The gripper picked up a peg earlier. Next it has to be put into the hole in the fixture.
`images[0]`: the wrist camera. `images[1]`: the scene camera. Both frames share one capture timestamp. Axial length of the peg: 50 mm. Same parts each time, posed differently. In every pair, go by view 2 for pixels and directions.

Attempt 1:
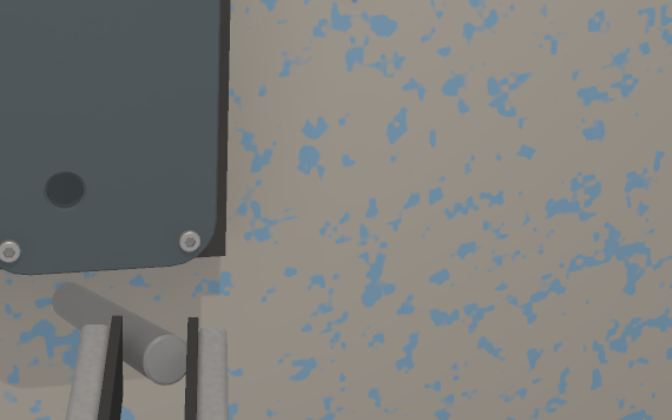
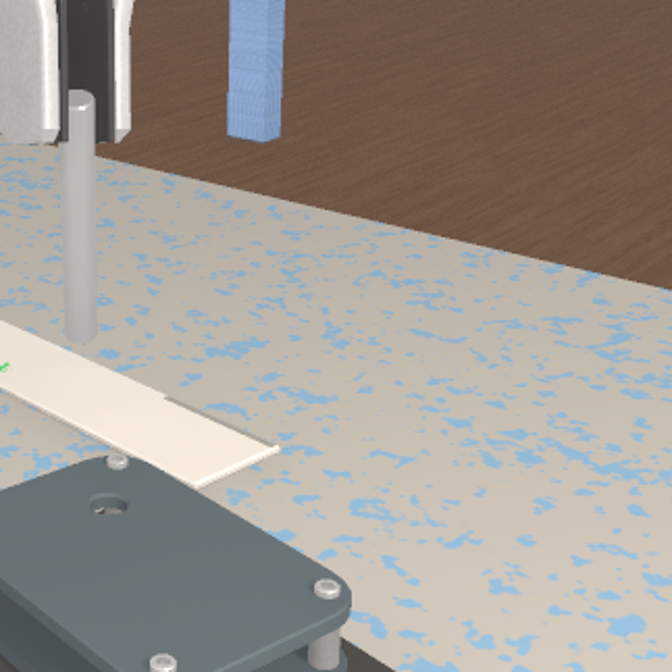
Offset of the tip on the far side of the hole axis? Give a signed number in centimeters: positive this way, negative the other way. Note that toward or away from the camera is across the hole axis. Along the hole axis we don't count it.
0.70
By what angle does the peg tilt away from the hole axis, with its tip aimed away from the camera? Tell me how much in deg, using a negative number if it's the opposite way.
19
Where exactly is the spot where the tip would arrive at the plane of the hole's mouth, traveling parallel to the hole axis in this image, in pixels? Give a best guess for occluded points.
[84, 485]
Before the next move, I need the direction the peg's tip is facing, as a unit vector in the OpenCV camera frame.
[0.05, 0.75, 0.65]

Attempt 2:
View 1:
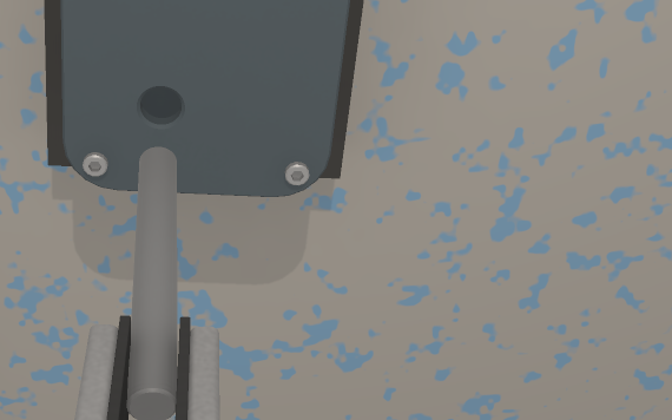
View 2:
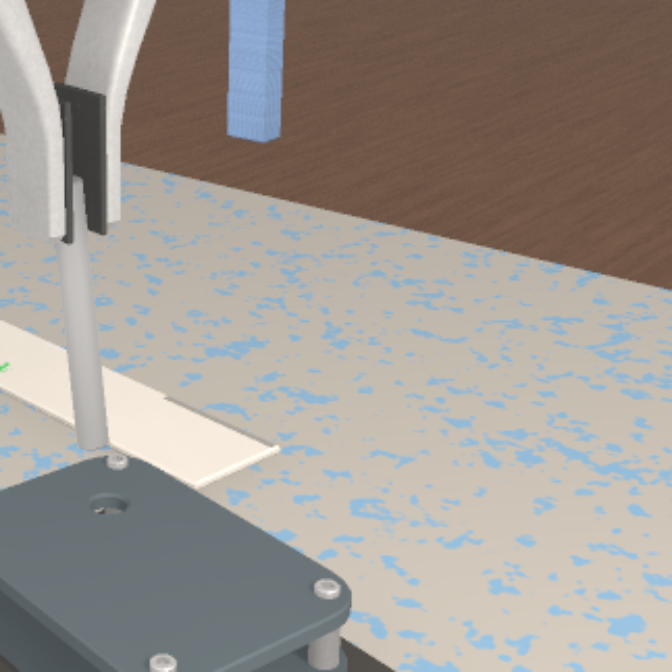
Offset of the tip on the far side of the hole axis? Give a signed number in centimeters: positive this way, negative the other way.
0.31
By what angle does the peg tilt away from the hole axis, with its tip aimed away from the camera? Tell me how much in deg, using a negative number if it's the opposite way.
-3
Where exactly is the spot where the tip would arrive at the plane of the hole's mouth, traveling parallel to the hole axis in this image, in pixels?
[94, 495]
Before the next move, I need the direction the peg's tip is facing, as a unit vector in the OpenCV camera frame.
[0.11, 0.94, 0.32]
